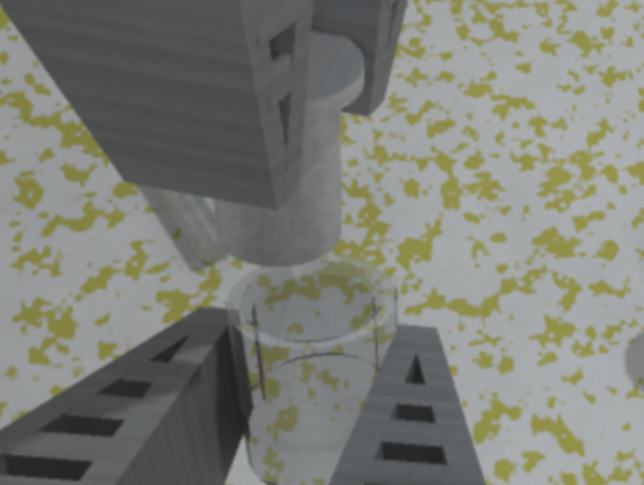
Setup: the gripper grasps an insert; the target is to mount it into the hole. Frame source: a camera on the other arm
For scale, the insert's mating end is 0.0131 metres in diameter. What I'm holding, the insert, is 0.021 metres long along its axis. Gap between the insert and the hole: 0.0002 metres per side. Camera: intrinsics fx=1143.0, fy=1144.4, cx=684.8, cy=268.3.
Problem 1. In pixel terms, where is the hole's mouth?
(313,298)
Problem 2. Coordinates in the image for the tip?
(279,230)
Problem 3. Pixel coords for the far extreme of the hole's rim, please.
(309,266)
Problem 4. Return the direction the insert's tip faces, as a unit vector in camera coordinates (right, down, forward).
[-0.18, 0.78, 0.59]
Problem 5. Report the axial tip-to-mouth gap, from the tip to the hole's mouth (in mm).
8.6
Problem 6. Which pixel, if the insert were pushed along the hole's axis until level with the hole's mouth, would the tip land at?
(286,294)
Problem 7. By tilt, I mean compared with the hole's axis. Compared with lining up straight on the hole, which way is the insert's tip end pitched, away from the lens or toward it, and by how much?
Away from the lens, 5°
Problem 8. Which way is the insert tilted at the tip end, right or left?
Left
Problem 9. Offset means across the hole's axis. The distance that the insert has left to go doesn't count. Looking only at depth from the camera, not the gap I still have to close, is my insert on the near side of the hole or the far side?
It's on the far side.
